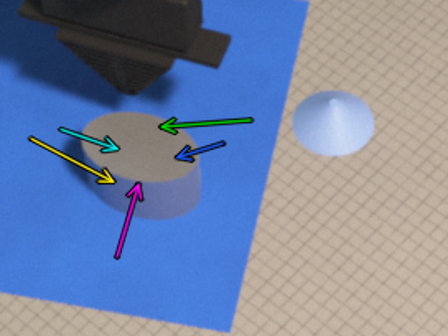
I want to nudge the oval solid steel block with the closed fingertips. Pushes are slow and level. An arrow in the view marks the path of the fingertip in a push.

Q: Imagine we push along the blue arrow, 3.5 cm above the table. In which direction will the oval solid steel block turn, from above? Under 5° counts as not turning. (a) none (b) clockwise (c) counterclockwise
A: b
